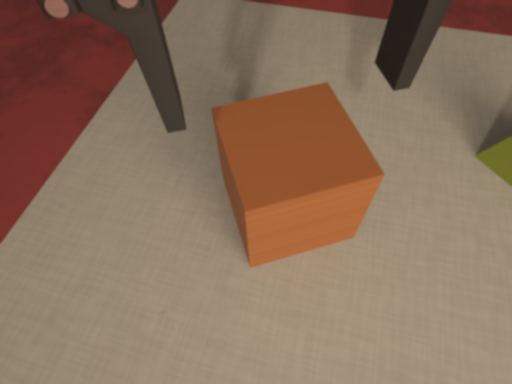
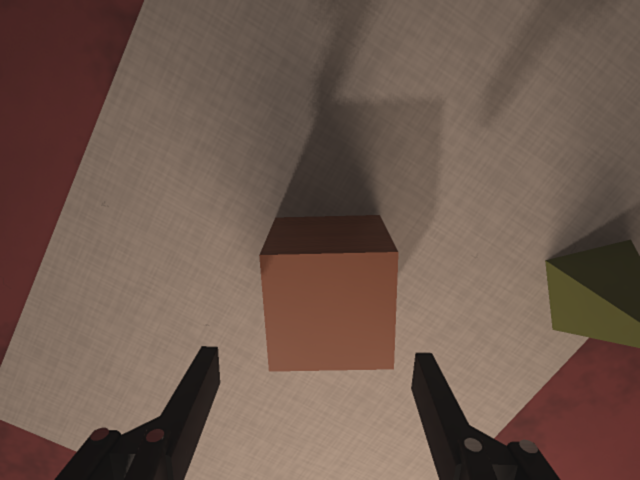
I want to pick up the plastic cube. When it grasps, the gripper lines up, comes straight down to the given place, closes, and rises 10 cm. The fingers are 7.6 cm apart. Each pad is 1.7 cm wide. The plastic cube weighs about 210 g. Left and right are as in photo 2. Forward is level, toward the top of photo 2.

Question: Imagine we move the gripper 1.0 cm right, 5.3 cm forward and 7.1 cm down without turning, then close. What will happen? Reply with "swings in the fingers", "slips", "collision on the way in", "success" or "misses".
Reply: misses
